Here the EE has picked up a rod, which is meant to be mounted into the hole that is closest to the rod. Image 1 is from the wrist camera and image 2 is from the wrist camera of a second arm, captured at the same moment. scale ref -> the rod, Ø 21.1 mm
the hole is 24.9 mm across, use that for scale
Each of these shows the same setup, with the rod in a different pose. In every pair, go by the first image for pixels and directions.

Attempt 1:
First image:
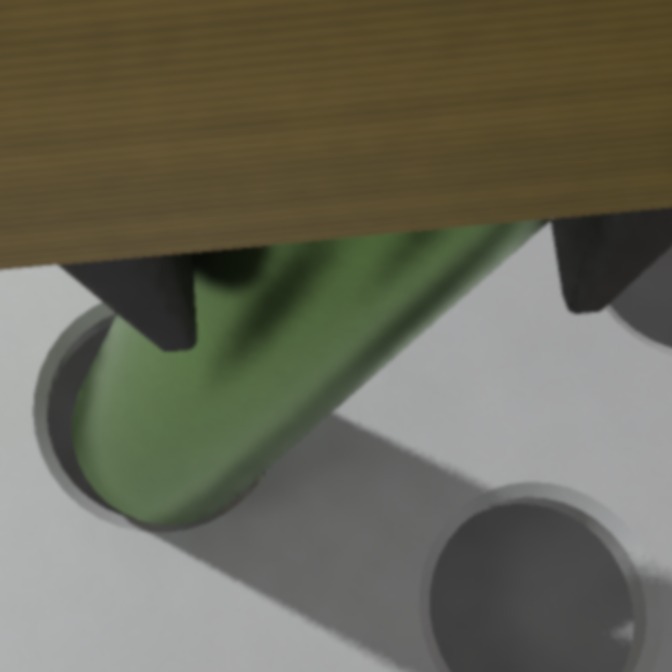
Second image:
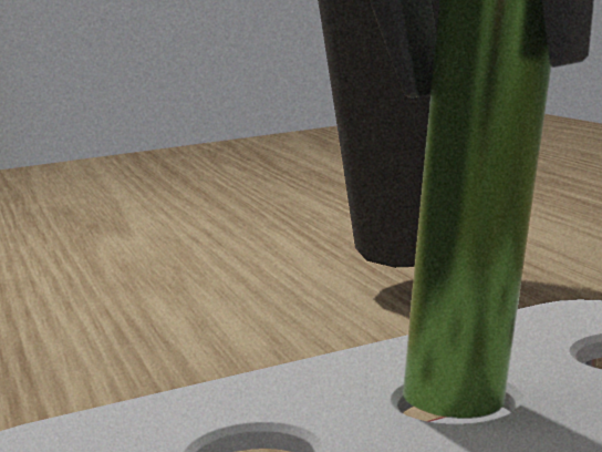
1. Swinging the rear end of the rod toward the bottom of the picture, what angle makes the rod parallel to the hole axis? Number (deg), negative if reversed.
1
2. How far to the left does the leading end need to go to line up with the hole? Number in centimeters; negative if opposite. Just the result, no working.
0.09
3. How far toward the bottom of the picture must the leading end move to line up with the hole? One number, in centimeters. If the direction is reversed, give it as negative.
-0.27

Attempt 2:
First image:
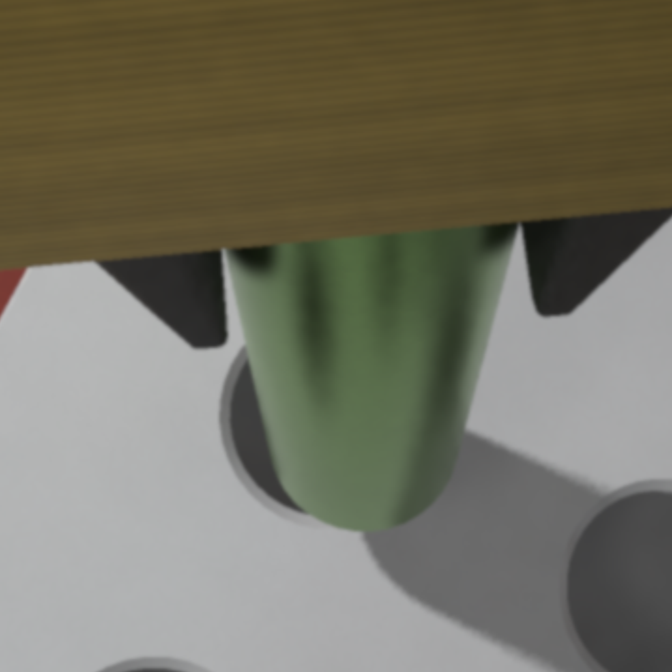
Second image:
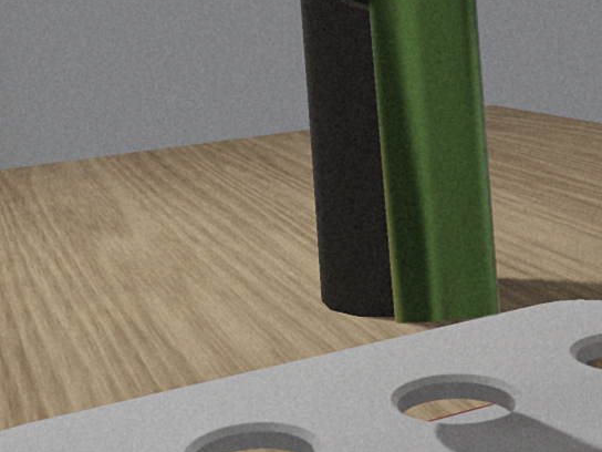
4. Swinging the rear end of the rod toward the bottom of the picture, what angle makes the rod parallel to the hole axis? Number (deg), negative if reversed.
12
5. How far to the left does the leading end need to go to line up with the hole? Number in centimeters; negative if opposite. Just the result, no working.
0.03
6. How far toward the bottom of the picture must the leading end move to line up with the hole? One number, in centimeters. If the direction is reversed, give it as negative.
-0.35
